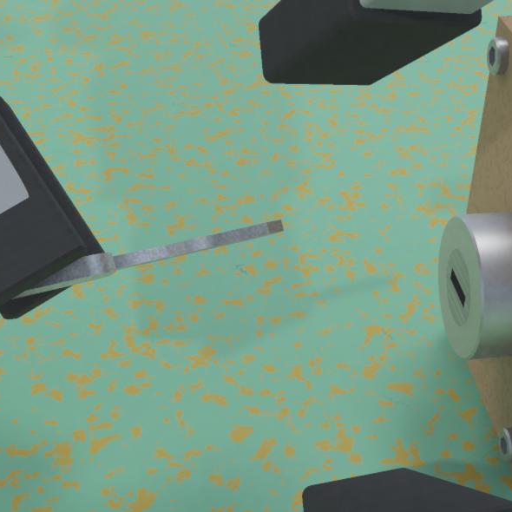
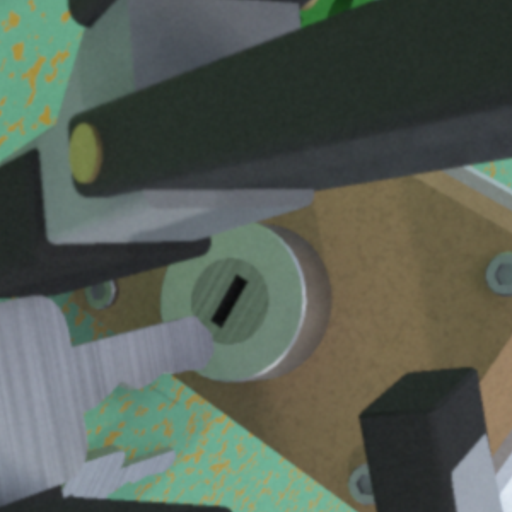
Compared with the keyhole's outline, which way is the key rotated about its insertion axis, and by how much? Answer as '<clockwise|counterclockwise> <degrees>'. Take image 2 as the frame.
counterclockwise 38.1
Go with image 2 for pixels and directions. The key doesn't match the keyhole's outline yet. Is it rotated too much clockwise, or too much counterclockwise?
It's rotated too much counterclockwise.
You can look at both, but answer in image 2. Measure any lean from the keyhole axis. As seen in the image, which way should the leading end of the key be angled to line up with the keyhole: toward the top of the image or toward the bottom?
bottom
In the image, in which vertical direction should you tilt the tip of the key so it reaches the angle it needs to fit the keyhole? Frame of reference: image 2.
Down
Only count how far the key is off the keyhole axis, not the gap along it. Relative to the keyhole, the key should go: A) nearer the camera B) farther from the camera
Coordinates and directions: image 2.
B
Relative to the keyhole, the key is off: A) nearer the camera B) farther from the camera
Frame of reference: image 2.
A
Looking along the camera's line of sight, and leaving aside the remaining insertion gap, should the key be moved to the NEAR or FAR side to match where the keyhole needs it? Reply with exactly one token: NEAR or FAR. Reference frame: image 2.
FAR
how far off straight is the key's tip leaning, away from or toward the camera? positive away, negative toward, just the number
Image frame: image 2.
-9.2°
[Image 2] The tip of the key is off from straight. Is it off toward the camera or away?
toward
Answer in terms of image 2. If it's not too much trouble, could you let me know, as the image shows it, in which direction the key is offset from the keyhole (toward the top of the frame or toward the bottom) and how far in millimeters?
Toward the bottom of the frame, 6.4 mm
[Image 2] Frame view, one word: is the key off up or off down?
down
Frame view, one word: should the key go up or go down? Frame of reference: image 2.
up
